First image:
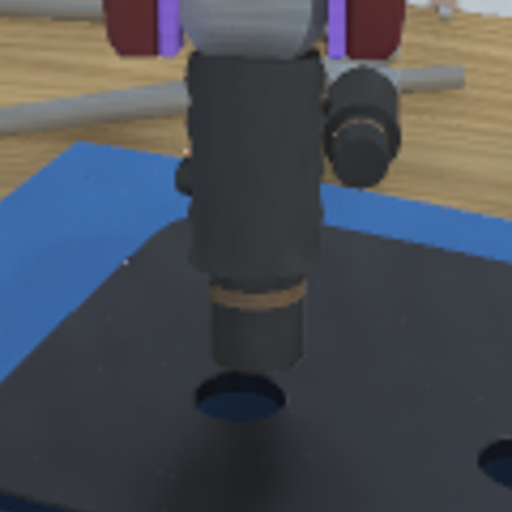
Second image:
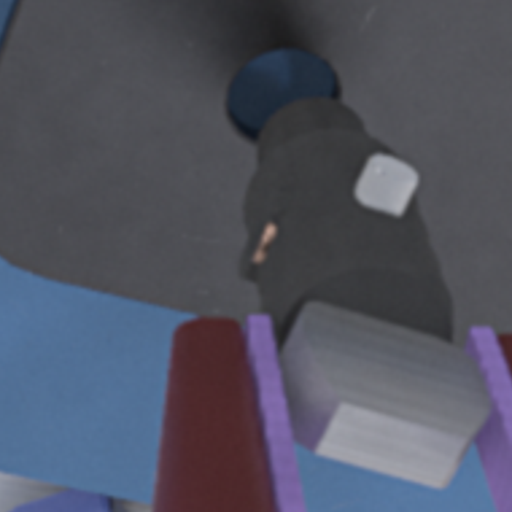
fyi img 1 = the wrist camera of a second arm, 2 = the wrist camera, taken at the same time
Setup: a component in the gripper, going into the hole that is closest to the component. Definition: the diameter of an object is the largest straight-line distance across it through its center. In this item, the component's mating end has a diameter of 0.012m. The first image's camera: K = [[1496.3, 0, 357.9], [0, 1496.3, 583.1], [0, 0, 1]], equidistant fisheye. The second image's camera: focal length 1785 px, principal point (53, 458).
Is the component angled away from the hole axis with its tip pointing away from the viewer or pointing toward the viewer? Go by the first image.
toward

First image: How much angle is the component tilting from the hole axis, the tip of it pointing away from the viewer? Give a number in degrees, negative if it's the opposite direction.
-9
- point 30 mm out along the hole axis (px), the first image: (245, 188)

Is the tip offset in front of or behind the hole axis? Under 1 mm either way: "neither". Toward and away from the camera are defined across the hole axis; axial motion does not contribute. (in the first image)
in front

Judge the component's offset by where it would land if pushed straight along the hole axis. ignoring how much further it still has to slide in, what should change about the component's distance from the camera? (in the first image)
make it farther
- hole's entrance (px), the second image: (283, 100)
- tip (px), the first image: (257, 356)
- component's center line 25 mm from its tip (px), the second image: (342, 262)
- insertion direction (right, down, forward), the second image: [-0.05, -0.70, 0.71]

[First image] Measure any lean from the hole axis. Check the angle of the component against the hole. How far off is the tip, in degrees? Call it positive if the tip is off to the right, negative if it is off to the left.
+2°
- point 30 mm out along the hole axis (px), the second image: (325, 271)
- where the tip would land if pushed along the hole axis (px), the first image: (255, 401)

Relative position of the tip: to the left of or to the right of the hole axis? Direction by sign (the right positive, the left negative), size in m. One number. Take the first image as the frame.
0.0022
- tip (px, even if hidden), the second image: (311, 146)
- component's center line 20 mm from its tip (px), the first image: (255, 208)
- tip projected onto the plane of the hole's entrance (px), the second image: (302, 110)
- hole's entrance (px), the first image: (239, 395)
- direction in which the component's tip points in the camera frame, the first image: [-0.02, 0.86, 0.51]
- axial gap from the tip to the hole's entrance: 0.0069 m
